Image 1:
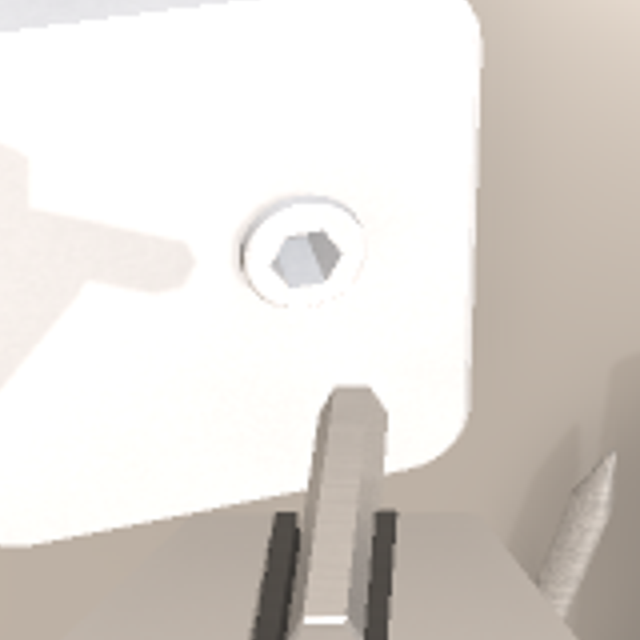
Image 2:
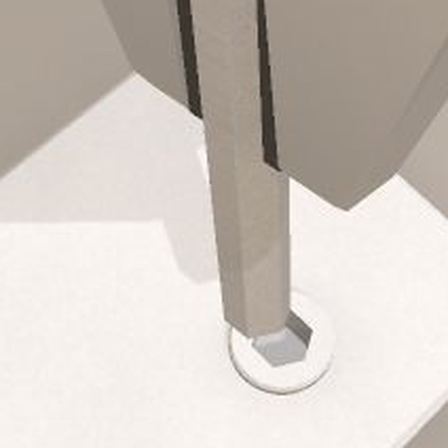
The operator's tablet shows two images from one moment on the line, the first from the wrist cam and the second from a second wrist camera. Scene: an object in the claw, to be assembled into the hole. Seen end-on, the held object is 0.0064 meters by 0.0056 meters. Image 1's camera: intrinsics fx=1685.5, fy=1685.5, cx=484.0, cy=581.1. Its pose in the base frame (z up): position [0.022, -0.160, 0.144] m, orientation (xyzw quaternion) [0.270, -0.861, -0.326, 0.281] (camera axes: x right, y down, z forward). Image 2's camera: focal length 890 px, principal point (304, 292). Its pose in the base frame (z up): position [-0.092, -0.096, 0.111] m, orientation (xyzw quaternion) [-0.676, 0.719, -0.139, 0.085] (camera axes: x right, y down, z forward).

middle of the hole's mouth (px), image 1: (306, 259)
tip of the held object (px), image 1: (353, 411)
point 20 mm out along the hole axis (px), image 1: (360, 392)
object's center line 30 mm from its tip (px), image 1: (331, 602)
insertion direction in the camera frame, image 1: [-0.31, -0.71, 0.63]
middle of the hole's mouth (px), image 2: (282, 337)
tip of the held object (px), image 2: (257, 315)
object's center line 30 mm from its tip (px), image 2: (241, 38)
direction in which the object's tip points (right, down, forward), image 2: [0.00, 0.64, 0.76]
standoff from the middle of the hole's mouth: 17.9 mm
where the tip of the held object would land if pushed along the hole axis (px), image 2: (255, 361)
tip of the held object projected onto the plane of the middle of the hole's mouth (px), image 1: (306, 293)
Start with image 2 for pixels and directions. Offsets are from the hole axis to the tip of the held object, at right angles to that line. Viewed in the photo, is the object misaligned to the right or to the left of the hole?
Left
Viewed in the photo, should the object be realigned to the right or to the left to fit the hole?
Right
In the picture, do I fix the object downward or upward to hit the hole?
Fix it upward in the picture.
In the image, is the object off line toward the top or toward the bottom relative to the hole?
Toward the bottom
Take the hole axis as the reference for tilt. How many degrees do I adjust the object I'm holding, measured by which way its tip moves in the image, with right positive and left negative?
-3°
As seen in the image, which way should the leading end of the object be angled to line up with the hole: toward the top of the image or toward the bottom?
top
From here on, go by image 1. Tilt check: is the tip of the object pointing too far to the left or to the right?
right
